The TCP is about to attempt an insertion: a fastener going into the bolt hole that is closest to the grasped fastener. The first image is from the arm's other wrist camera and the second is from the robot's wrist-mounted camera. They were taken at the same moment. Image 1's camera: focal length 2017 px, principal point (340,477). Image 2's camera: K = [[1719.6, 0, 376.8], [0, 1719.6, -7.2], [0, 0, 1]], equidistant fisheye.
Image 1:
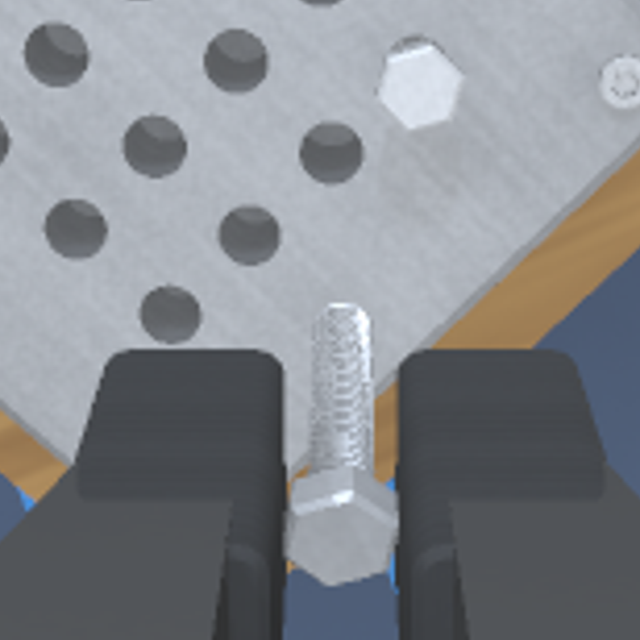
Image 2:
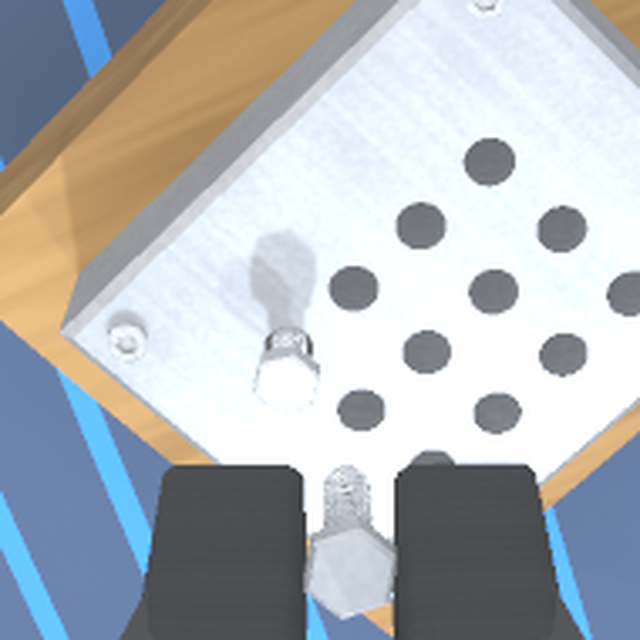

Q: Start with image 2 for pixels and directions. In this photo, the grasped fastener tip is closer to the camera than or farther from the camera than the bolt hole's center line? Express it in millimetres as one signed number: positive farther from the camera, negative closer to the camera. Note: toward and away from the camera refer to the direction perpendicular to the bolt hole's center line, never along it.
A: -1

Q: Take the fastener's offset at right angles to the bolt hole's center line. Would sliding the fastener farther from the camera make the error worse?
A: No

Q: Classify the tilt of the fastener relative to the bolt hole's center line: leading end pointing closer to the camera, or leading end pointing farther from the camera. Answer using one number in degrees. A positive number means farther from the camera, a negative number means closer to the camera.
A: 15

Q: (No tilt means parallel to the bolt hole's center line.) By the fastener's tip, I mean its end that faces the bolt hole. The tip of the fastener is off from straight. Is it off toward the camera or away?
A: away
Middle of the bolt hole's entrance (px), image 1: (331,153)
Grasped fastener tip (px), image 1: (343,326)
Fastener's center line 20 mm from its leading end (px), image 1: (340,521)
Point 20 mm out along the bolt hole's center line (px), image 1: (330,218)
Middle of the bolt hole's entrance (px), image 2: (353,288)
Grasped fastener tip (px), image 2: (346,486)
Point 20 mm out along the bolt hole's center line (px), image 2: (355,377)
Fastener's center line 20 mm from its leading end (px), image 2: (350,566)
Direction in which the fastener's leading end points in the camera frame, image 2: [-0.03, -0.01, 1.00]
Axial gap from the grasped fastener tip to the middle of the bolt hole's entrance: 41 mm
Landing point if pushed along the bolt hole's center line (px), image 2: (344,278)
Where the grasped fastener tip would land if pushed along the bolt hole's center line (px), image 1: (342,166)

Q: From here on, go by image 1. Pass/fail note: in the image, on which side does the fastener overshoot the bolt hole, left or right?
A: Right

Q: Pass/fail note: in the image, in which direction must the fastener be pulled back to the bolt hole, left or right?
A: Left
